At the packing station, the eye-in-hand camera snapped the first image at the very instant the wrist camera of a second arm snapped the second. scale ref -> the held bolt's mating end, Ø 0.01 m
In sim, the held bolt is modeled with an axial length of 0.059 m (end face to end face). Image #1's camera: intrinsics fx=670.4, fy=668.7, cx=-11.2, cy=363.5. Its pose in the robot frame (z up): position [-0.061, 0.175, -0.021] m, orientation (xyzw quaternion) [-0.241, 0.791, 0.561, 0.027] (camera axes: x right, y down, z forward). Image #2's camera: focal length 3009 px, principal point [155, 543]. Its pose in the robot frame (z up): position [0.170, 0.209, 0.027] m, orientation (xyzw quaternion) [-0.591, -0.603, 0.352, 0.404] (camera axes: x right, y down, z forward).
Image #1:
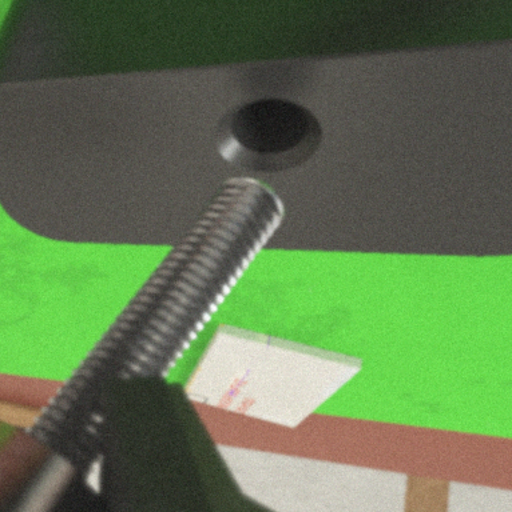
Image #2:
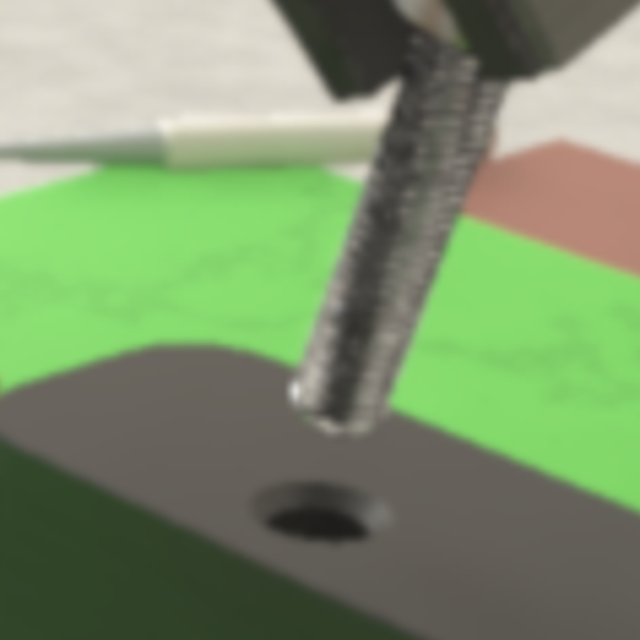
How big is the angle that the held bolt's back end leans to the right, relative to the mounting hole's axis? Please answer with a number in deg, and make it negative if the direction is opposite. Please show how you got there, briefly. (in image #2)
Leading end at [337, 404]
30 mm back along its center line: [424, 164]
If it were straight, that would be at [367, 111]
The difference has a component of 61.1 px to the right
At about 10.64 px/mm, that's 61.1 / 10.64 = 5.7 mm
Its back end leans asin(5.7 / 30) = 11° that way, so its leading end points to the left
=> 11

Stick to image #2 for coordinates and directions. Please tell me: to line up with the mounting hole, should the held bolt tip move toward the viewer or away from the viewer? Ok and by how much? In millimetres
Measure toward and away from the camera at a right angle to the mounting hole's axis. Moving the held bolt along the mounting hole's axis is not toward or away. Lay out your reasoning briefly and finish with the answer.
Image #2: leading end at [337, 404], mounting hole at [319, 511]
Image #1: leading end at [252, 202], mounting hole at [266, 137]
Let g be the gap along the axis, d the offset away from image #2's camera, and s the offset to the right in image #2
s ≈ 0.6 mm
In image #2 it looks 10.7 mm out along the axis: 0.91 g + 0.41 d = 10.7
In image #1 it looks -0.1 mm across the axis (right is positive): 0.76 d - 0.65 s = -0.1
Solving: g = 11.6 mm, d = 0.4 mm
=> 0.4 mm toward

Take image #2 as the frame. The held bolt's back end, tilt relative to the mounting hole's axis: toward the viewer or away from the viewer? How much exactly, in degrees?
17° toward

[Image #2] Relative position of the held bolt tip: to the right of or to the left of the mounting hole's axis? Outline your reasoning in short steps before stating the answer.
Leading end at [337, 404], mounting hole at [319, 511]
Gap along the axis ≈ 11.6 mm
Pushed straight in, it lands at [326, 510]
Its miss has a component of 6.0 px to the right
Scale that way ≈ 9.89 px/mm
Offset = 6.0 / 9.89 = 0.6 mm
=> Right
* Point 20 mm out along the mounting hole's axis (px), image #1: [243, 247]
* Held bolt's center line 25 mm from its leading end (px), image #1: [154, 328]
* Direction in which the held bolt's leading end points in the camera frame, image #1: [0.62, -0.73, 0.28]
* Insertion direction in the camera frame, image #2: [-0.07, 0.90, 0.43]
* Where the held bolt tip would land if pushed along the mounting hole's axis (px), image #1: [265, 141]
